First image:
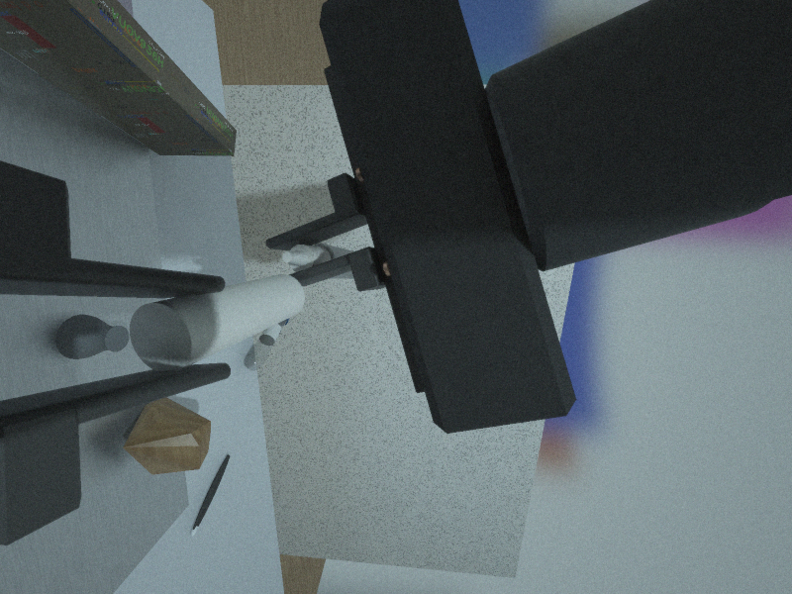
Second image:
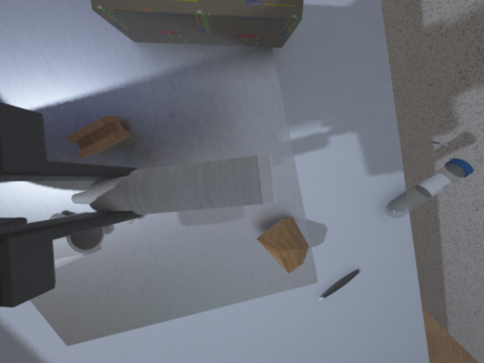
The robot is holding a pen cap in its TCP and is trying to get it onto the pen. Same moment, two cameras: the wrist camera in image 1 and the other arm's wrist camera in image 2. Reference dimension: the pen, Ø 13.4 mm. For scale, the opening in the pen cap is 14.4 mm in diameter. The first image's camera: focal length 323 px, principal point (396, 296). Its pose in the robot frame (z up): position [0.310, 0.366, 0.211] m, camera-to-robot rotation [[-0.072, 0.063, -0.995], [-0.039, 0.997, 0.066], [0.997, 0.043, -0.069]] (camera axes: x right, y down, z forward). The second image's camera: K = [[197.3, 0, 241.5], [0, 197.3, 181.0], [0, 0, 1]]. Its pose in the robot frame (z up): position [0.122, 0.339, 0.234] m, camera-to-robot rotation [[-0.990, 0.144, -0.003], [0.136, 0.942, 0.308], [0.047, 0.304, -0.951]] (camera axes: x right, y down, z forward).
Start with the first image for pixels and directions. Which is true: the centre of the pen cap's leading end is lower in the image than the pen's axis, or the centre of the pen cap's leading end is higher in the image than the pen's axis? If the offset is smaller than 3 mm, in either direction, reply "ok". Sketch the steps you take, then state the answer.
Leading end at (285, 295), pen at (287, 257)
Gap along the axis ≈ 1.2 mm
Pushed straight on, it lands at (286, 295)
Its miss has a component of 38.4 px down in the image
Scale that way ≈ 2.57 px/mm
Offset = 38.4 / 2.57 = 14.9 mm
Answer: Lower
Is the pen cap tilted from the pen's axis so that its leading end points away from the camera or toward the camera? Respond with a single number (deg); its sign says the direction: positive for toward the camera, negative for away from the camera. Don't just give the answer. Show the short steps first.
Leading end at (285, 295)
50 mm back along its center line: (173, 334)
If it were straight, that would be at (171, 306)
The difference has a component of 0.0 px toward the camera
At about 3.52 px/mm, that's 0.0 / 3.52 = 0.0 mm
Its back end leans asin(0.0 / 50) = 0° that way
Answer: 0
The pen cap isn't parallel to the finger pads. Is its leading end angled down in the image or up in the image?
Up
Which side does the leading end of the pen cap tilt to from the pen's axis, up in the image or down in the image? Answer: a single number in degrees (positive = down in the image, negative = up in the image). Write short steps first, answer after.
Leading end at (285, 295)
50 mm back along its center line: (173, 334)
If it were straight, that would be at (171, 306)
The difference has a component of 27.7 px down in the image
At about 4.17 px/mm, that's 27.7 / 4.17 = 6.6 mm
Its back end leans asin(6.6 / 50) = 8° that way, so its leading end points up in the image
Answer: -8
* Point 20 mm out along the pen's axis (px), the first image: (254, 253)
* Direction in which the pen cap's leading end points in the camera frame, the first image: [0.20, -0.19, 0.96]
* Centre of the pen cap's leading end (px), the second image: (87, 231)
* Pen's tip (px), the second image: (76, 198)
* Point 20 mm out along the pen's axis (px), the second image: (32, 203)
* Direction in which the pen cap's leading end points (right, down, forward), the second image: [0.96, -0.23, -0.16]
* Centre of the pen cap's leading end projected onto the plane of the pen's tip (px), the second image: (90, 231)
